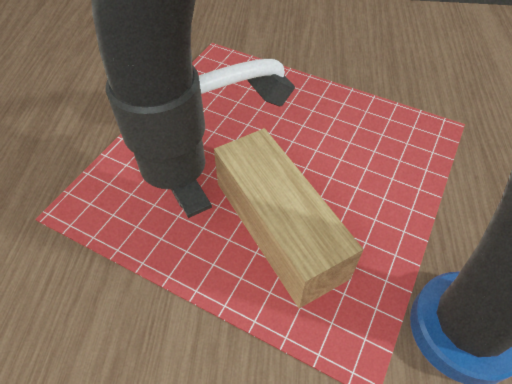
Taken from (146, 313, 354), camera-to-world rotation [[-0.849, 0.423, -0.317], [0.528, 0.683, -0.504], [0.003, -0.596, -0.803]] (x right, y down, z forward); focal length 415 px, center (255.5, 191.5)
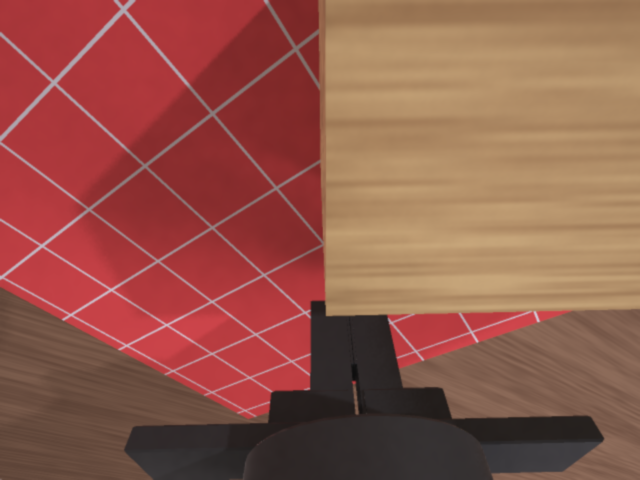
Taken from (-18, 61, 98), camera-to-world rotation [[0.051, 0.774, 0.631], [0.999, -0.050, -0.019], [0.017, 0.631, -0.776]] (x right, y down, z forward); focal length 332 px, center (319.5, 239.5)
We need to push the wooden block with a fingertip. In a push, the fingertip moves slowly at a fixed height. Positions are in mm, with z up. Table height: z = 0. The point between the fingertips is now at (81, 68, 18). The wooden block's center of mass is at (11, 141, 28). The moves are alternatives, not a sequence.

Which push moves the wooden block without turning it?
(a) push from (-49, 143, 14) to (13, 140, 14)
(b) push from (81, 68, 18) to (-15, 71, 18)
(a)

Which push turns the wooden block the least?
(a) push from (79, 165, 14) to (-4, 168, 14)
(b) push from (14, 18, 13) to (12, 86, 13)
(b)

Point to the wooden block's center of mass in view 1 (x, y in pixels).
(280, 212)
